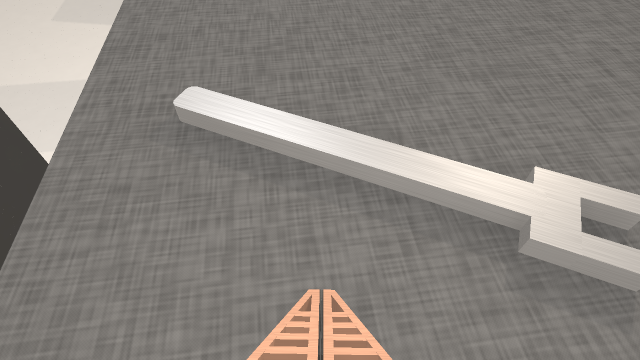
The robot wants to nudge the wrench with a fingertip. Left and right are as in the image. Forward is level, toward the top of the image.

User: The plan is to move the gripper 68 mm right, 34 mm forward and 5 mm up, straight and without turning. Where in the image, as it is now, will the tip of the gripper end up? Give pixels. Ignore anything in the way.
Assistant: [478, 215]

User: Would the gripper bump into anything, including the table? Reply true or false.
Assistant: false
